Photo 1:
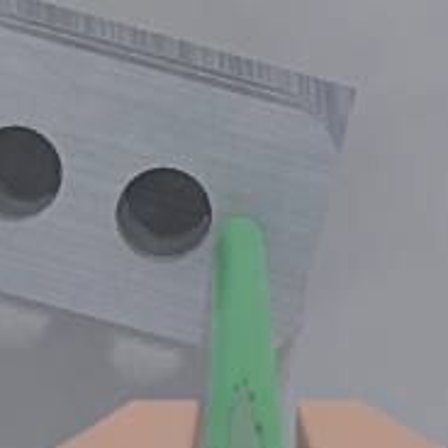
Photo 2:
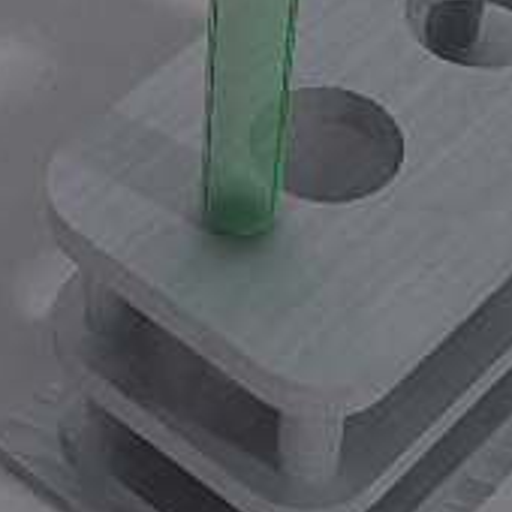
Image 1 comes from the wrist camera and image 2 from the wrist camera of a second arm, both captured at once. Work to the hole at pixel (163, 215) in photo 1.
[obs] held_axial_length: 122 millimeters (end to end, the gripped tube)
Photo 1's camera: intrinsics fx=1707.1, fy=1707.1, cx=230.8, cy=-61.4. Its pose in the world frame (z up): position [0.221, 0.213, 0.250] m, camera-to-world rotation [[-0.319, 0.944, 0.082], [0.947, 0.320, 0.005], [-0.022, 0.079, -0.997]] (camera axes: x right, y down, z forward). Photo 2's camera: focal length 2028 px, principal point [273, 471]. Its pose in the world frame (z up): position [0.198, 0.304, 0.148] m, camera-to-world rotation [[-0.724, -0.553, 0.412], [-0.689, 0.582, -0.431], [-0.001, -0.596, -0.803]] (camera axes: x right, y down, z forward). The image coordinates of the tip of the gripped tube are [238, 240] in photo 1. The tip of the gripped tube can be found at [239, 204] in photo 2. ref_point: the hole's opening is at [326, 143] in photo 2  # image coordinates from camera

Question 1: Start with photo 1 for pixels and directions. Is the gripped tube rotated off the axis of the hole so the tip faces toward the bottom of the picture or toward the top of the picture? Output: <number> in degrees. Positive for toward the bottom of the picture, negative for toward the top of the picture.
0
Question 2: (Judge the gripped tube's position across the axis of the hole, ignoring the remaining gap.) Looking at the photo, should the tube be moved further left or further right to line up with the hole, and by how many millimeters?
Further left, 9.6 mm
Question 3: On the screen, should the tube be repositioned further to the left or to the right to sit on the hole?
It should be repositioned further to the left.
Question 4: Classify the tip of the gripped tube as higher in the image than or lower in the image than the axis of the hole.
lower
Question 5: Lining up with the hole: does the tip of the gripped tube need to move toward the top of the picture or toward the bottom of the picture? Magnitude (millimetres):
up, 3.0 mm
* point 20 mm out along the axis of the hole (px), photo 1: [157, 243]
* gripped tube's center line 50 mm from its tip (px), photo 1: [241, 330]
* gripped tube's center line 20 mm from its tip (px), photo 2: [253, 8]
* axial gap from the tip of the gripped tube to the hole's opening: 0.9 mm
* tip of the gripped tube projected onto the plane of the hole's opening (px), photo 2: [239, 211]
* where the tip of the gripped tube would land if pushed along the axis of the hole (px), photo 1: [238, 238]
